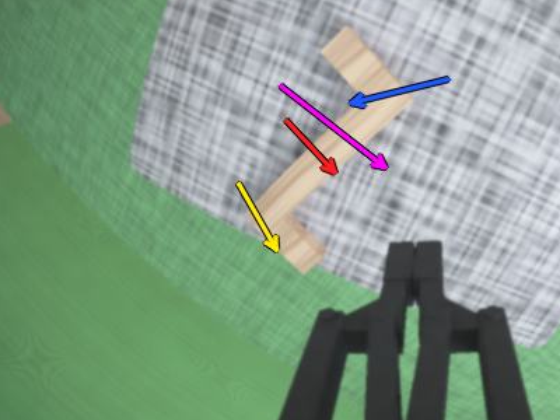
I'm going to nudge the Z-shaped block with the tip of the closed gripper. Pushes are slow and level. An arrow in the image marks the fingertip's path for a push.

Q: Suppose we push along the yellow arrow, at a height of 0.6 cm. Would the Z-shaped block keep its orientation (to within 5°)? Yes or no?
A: No
